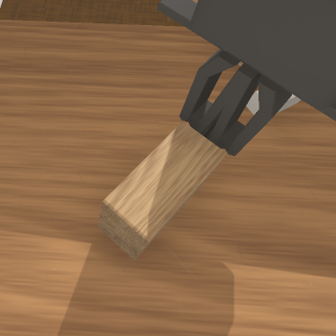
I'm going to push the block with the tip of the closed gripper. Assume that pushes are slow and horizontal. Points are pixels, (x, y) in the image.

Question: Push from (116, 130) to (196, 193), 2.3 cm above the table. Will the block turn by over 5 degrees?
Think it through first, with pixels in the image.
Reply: In the image, it goes mostly right.
The center of mass is at (157, 193).
The push's line passes above the center of mass.
Pushing right, above the center of mass, turns it clockwise.
Answer: Yes
